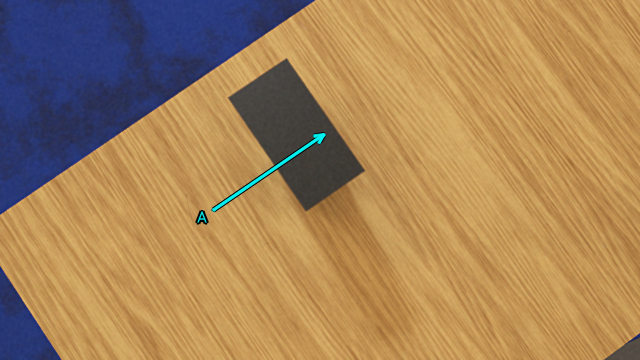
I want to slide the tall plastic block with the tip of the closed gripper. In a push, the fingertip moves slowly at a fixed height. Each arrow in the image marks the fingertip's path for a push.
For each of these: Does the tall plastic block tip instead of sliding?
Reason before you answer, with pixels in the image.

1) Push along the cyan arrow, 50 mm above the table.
Center of mass: [301, 150]
Path: [213, 209] to [323, 134]
The push is 50 mm up, and the edge of the base is 12 mm past the center of mass.
Tipping takes table friction over about 0.2, and most tables have more.
Answer: Yes.
